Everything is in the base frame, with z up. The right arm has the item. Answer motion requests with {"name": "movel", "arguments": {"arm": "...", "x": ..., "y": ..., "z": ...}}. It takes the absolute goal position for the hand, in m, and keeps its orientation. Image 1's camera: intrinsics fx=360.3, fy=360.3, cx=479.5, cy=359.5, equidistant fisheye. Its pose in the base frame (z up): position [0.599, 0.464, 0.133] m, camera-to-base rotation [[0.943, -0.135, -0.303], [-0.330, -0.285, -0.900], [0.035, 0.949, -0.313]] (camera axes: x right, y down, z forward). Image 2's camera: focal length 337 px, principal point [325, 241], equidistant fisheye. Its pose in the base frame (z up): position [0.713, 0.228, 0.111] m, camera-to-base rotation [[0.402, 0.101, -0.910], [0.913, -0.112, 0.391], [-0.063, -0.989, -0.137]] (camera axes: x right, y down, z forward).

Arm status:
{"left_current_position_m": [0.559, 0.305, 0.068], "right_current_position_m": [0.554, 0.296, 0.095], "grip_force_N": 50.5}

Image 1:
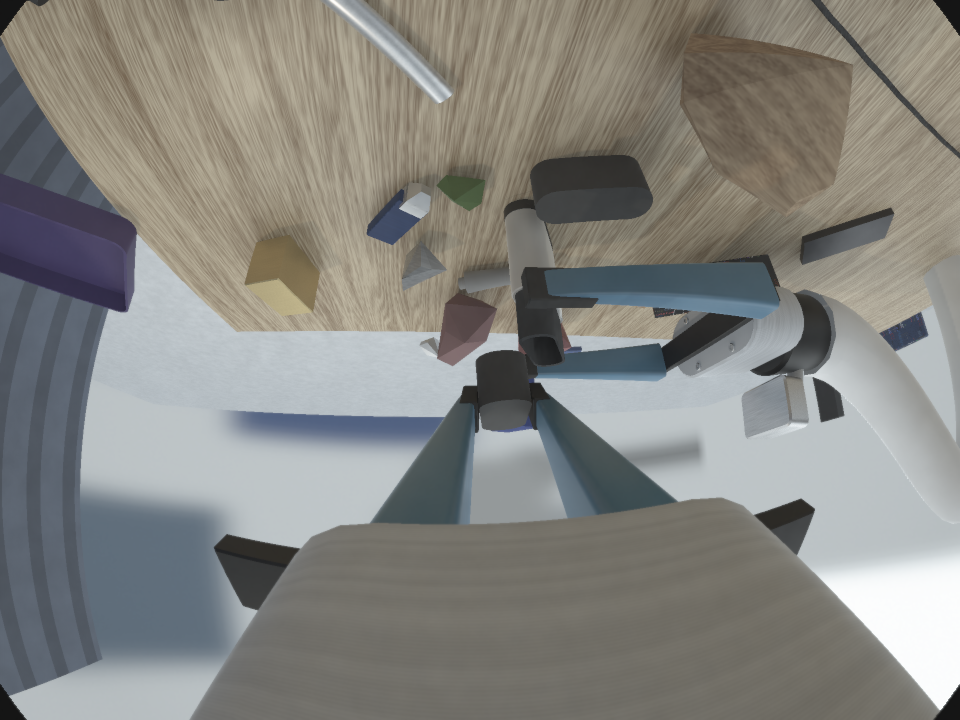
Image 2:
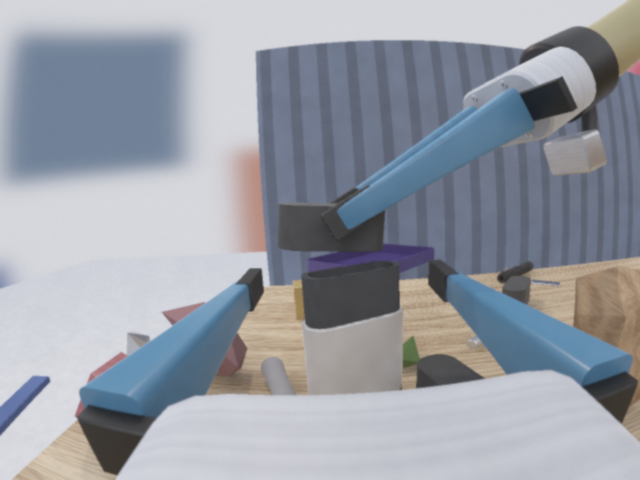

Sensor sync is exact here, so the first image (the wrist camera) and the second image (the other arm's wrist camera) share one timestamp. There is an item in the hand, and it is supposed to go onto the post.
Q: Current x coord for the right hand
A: 0.554
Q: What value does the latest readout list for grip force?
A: 50.5 N
